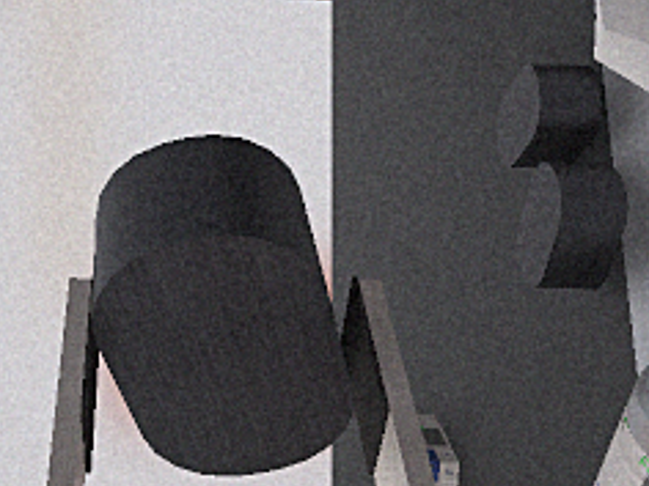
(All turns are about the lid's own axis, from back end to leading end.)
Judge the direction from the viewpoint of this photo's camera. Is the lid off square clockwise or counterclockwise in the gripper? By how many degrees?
counterclockwise, 17°
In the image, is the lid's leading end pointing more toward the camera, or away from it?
away
